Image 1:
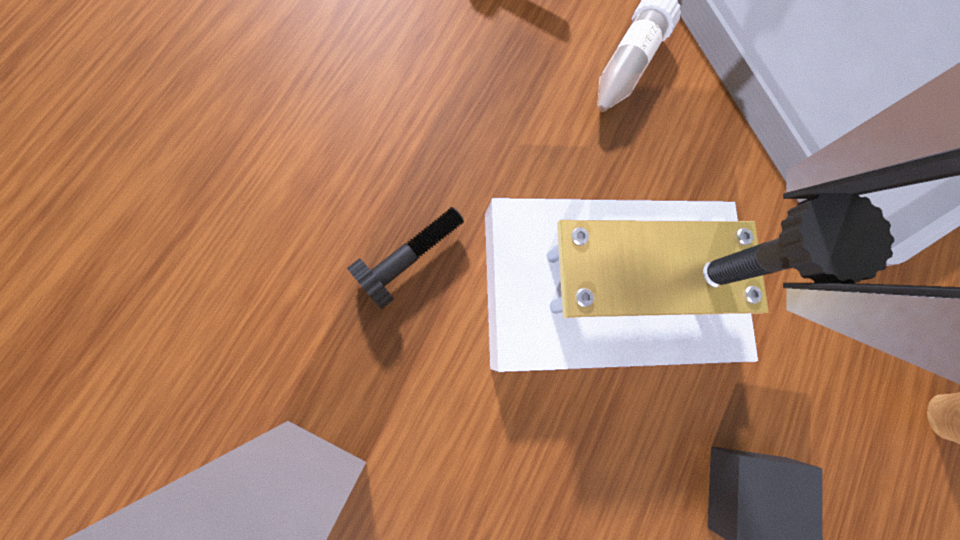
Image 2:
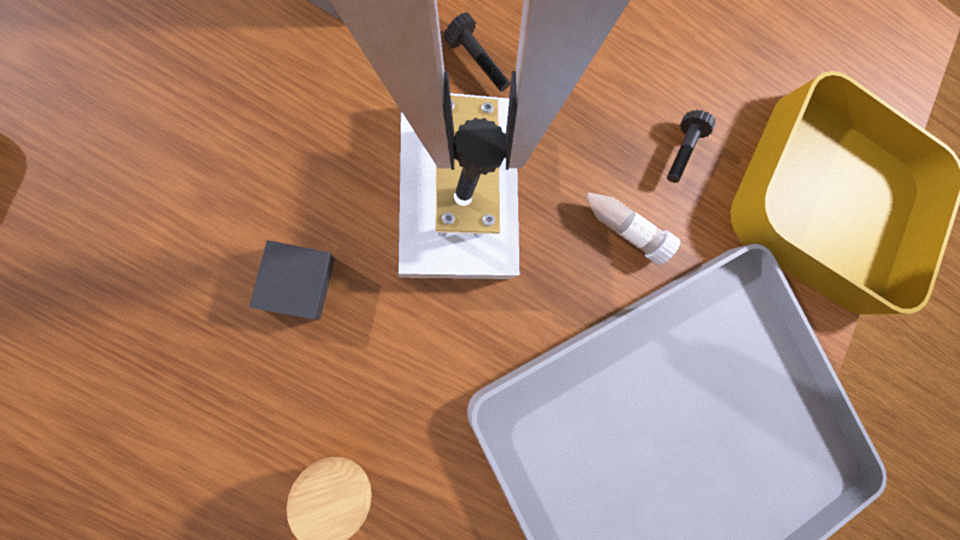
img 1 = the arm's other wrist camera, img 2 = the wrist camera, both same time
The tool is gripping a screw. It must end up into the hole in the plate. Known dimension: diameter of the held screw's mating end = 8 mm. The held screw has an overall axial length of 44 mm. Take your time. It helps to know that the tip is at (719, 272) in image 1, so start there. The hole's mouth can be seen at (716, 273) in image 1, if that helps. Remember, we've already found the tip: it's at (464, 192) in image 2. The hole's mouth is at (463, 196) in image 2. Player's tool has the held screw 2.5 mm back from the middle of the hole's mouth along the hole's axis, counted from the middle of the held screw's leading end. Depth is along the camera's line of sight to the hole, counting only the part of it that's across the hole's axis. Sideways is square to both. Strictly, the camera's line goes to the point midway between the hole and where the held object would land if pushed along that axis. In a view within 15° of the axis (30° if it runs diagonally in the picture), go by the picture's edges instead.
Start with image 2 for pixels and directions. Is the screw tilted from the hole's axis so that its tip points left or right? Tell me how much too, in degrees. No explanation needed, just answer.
2° right

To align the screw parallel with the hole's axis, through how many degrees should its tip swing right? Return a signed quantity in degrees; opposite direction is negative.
-2

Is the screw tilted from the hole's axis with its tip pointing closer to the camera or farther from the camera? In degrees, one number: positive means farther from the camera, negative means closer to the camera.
-5

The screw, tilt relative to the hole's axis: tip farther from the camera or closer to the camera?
Closer

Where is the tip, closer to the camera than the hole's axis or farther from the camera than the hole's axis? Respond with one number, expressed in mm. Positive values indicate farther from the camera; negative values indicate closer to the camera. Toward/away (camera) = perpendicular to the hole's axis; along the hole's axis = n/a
0.7

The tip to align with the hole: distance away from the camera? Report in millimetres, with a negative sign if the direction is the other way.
-0.7

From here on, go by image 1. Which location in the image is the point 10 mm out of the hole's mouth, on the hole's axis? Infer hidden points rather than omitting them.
(739, 267)

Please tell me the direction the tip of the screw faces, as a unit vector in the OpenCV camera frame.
[-0.03, 0.18, 0.98]

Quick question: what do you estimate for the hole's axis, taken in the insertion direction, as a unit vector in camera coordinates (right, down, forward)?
[-0.13, 0.18, 0.98]

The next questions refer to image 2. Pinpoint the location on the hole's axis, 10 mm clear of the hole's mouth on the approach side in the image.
(466, 189)

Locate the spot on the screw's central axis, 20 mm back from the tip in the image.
(471, 173)

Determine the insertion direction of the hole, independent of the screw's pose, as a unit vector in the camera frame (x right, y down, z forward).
[-0.18, 0.13, 0.98]

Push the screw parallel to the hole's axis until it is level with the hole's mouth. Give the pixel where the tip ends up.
(463, 194)

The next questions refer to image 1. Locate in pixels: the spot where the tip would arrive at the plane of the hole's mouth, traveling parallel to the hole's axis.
(713, 273)
